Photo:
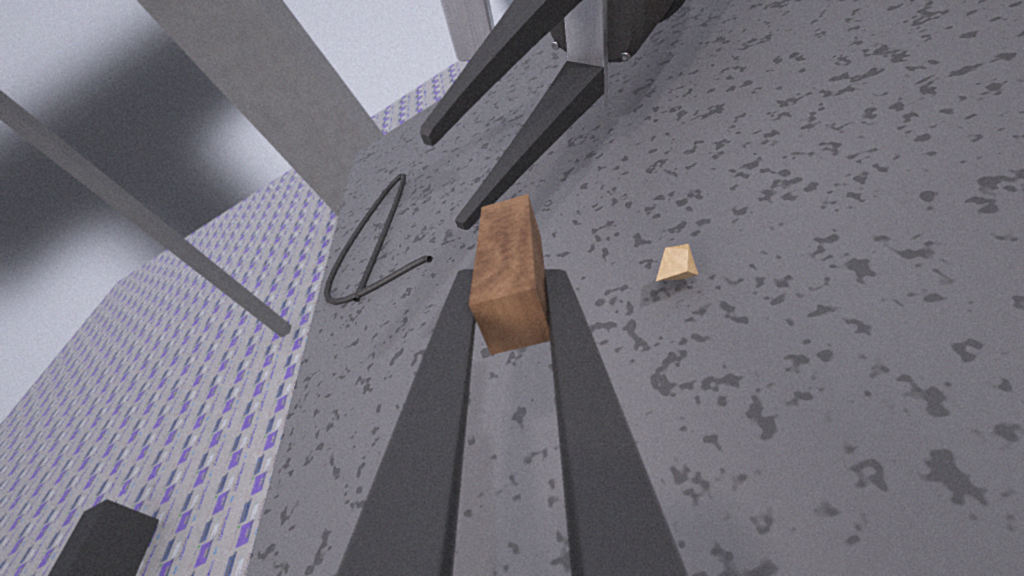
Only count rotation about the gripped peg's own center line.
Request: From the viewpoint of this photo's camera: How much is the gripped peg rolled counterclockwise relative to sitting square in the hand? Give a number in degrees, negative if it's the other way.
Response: 17
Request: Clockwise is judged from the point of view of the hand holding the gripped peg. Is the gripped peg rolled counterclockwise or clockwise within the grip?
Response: Counterclockwise
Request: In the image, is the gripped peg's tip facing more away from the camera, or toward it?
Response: Away
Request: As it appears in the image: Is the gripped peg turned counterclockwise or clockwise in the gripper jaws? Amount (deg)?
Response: Counterclockwise, 17 deg
